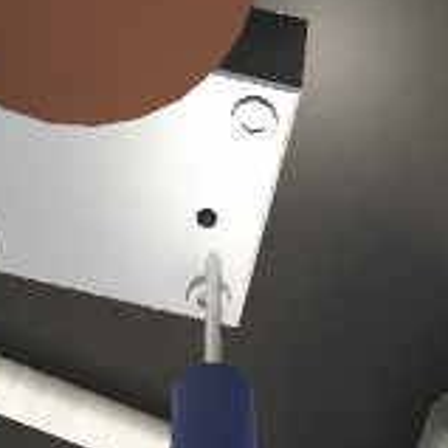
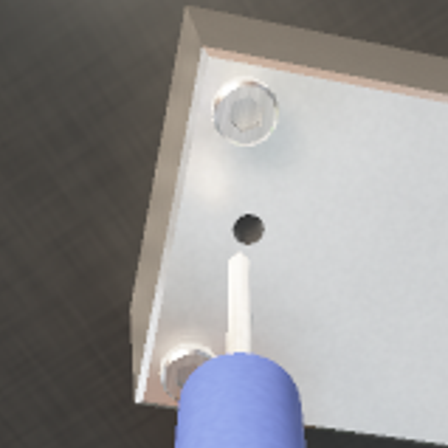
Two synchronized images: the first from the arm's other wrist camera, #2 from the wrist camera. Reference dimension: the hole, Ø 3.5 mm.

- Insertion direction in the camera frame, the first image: [0.10, -0.46, 0.88]
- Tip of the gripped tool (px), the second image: [239, 254]
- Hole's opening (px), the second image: [248, 229]
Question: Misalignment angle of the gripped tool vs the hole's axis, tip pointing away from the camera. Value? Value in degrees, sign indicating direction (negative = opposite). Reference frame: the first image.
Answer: 2
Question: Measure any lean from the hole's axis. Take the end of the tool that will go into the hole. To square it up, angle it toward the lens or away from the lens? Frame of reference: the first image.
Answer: Toward the lens
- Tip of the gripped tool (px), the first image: [213, 249]
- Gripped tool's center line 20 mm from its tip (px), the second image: [239, 331]
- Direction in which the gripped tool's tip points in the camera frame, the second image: [-0.01, -0.44, 0.90]
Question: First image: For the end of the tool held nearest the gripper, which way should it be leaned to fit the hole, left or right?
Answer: left
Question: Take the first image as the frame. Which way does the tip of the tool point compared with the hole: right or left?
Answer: Left
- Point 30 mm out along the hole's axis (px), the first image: [182, 329]
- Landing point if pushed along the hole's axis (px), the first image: [219, 220]
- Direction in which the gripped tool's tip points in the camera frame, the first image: [0.01, -0.46, 0.89]
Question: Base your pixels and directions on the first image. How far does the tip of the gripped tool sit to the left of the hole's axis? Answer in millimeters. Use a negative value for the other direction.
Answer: -1.9
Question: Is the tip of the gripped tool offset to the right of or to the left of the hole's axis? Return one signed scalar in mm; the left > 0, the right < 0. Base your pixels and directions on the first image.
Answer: -1.9
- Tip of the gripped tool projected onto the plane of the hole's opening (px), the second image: [231, 227]
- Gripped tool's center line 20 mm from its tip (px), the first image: [213, 325]
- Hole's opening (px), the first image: [206, 218]
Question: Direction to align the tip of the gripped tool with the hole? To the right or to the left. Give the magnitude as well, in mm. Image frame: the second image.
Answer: 1.7 mm right
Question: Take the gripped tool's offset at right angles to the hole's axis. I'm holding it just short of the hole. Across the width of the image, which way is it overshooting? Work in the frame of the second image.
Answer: To the left.
